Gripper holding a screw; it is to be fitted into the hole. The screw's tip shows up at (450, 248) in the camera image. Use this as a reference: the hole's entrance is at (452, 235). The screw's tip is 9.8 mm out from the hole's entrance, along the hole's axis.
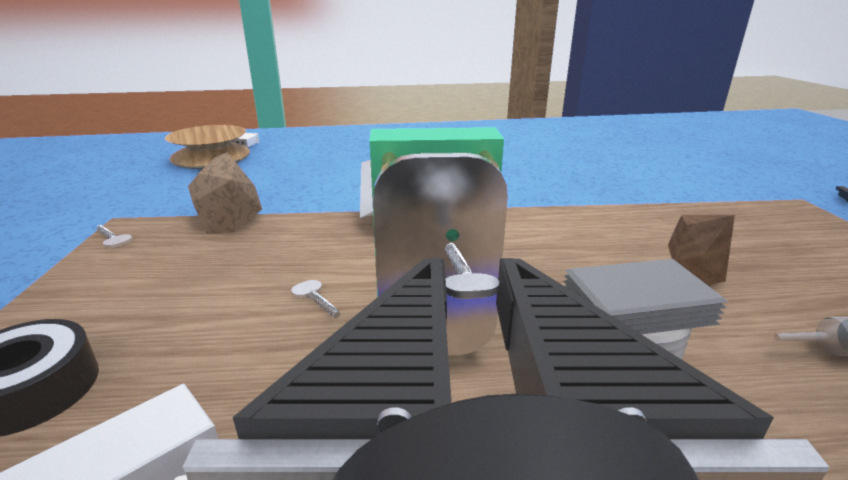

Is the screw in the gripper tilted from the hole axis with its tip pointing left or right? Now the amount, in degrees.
Left, 6°
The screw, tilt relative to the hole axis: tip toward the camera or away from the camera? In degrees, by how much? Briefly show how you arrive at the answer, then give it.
Tip at (450, 248)
30 mm back along its center line: (473, 289)
If it were straight, that would be at (463, 301)
The difference has a component of 9.2 px toward the camera
At about 3.11 px/mm, that's 9.2 / 3.11 = 3.0 mm
Its rear end leans asin(3.0 / 30) = 6° that way, so its tip points away from the camera
=> Away, 6°
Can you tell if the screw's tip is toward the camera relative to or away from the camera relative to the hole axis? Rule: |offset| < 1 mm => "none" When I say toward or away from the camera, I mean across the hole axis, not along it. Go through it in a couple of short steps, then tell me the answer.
Tip at (450, 248), hole at (452, 235)
Gap along the axis ≈ 9.8 mm
Pushed straight in, it lands at (447, 235)
Its miss has a component of 1.3 px toward the camera
Scale that way ≈ 2.6 px/mm
Offset = 1.3 / 2.6 = 0.5 mm
=> none
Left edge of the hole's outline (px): (445, 236)
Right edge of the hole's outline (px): (459, 233)
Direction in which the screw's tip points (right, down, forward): [-0.15, -0.34, 0.93]
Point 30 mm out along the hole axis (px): (464, 282)
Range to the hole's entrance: 16.5 cm
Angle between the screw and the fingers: 12°
